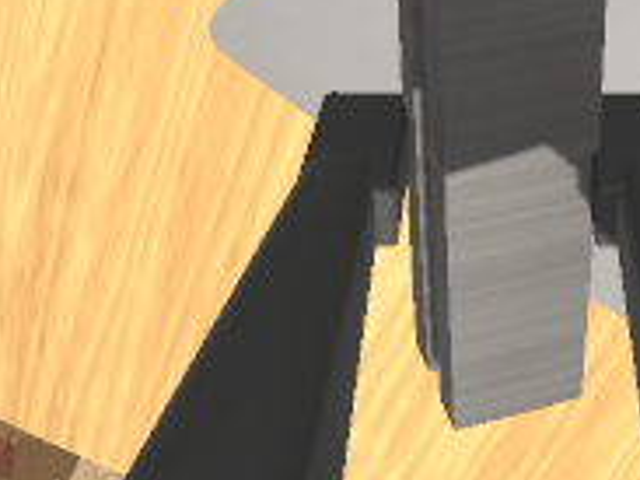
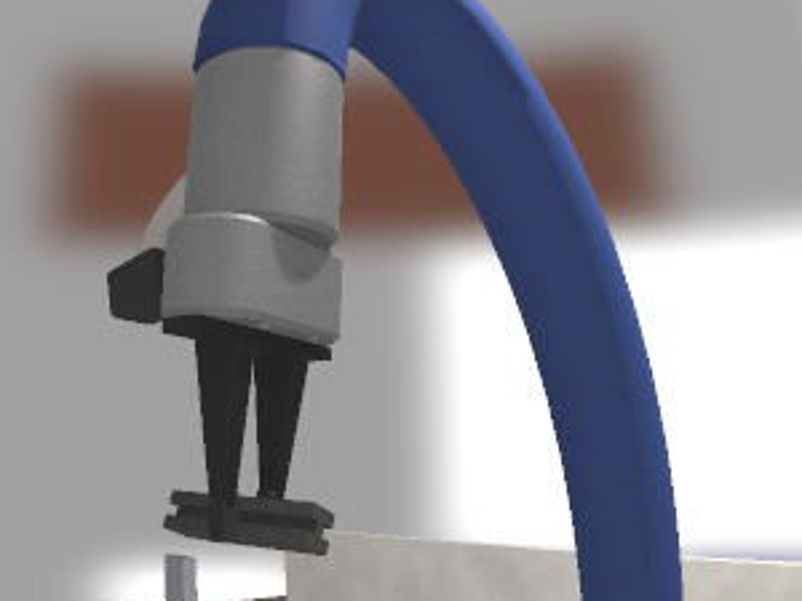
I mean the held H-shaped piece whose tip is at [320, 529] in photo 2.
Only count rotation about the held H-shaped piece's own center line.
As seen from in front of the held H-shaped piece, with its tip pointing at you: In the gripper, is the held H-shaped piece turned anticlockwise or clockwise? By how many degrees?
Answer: 19.7° clockwise

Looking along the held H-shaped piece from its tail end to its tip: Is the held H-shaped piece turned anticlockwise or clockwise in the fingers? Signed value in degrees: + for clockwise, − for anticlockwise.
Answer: -19.7

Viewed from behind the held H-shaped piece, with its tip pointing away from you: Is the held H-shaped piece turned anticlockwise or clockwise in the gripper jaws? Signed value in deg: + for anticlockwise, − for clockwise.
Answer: 19.7
